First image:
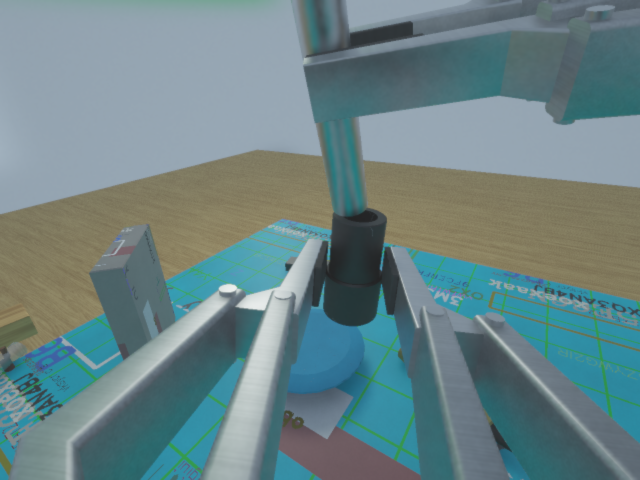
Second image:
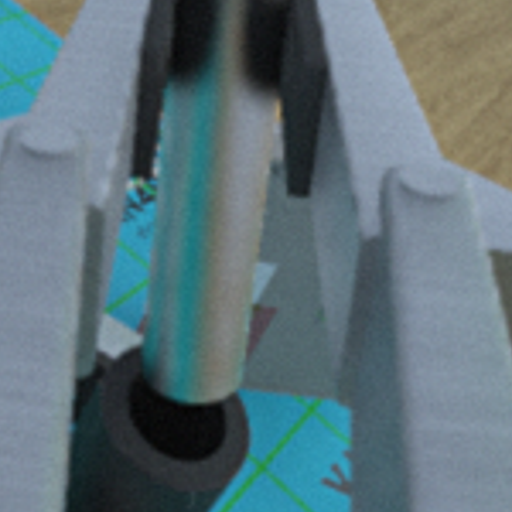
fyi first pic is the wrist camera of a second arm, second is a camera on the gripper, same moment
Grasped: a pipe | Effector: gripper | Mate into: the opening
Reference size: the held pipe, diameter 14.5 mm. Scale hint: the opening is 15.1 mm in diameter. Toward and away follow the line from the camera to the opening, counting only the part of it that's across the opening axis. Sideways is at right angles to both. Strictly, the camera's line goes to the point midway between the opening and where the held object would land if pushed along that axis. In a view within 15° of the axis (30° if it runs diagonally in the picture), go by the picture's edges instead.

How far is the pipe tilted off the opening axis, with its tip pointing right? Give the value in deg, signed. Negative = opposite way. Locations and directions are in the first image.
11
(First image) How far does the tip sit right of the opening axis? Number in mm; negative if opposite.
-4.4
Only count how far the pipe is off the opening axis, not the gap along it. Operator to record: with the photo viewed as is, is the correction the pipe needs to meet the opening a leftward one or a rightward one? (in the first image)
Rightward
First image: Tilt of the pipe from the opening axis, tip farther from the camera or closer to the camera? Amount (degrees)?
farther, 19°
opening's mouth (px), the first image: (359, 215)
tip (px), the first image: (350, 205)
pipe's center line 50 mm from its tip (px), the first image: (330, 76)
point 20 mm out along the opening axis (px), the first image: (365, 167)
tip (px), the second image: (191, 366)
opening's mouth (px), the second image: (177, 411)
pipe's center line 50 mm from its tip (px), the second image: (228, 38)
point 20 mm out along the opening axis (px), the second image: (235, 322)
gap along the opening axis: 4.2 mm
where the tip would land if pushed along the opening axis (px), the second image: (180, 384)
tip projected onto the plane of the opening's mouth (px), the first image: (349, 214)
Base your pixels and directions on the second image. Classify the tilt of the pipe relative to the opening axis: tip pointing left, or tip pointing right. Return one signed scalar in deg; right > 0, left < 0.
21
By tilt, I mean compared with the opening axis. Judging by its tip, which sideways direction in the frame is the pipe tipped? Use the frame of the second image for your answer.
Right
